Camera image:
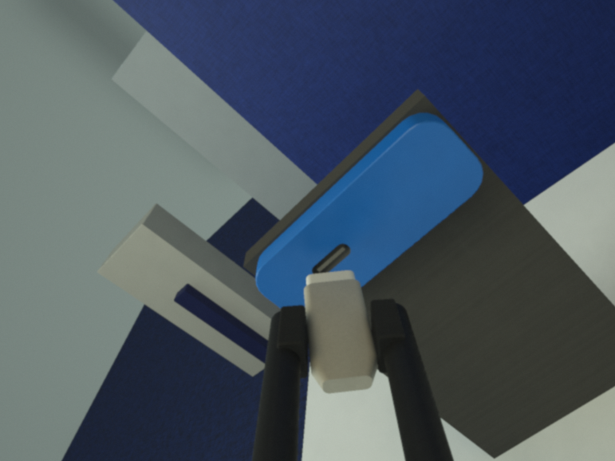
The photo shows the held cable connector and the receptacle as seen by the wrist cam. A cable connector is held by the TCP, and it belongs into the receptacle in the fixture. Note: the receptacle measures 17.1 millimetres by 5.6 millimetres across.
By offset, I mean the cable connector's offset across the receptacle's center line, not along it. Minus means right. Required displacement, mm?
-1 mm
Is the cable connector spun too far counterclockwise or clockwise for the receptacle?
Clockwise
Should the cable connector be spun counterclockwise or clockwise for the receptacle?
Counterclockwise
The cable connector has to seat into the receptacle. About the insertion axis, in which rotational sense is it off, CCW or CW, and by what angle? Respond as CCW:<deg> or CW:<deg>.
CW:41
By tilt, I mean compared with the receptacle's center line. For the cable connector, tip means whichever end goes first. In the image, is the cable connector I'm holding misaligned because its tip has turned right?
No
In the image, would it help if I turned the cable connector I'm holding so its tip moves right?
Yes
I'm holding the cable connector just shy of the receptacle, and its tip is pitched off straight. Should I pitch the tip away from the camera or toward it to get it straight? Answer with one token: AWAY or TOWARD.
AWAY
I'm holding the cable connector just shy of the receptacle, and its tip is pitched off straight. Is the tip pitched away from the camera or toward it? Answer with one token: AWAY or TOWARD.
TOWARD
